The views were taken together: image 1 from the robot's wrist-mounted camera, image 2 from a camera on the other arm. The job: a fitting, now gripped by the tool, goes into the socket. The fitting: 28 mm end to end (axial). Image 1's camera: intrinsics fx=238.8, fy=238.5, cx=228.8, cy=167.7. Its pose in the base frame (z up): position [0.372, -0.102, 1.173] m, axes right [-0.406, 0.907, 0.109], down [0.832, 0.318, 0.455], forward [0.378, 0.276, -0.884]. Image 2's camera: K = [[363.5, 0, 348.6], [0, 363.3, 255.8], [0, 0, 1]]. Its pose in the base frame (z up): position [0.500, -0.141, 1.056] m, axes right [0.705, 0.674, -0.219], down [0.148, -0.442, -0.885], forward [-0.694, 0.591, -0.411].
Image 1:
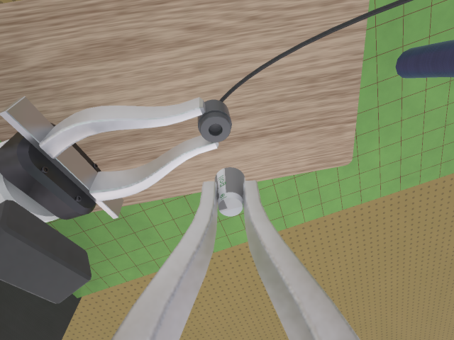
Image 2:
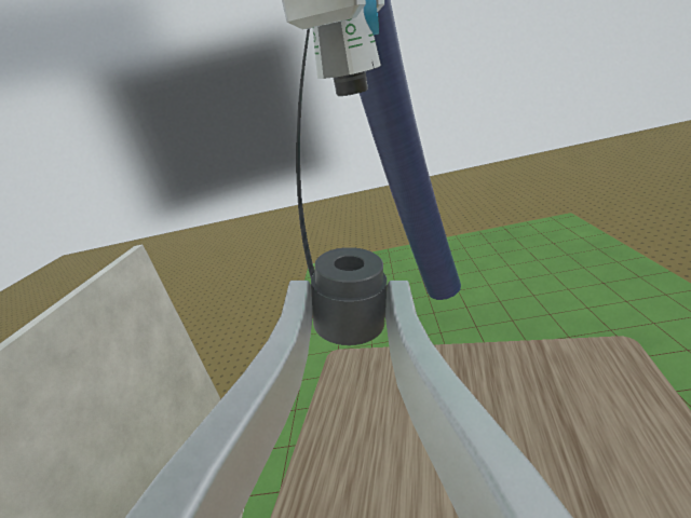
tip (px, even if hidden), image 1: [229, 175]
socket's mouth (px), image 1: [215, 130]
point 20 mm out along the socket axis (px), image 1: [217, 145]
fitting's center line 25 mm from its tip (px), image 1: [230, 203]
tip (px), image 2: [352, 92]
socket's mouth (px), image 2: [349, 262]
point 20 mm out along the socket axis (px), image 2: [349, 204]
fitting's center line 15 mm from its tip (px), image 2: [341, 27]
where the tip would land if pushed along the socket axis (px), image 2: [351, 256]
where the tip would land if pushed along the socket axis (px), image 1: [221, 129]
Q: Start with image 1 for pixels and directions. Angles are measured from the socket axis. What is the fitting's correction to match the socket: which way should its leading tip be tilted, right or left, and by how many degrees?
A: Left, 5 degrees
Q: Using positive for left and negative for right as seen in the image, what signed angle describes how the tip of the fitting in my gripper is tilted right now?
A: -5°
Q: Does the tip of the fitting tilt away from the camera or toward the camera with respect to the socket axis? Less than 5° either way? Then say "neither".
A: away
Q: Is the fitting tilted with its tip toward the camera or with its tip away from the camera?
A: It's tilted 10° with its tip away from the camera.
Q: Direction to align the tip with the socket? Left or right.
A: left
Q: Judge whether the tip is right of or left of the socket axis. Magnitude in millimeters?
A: right, 4.2 mm
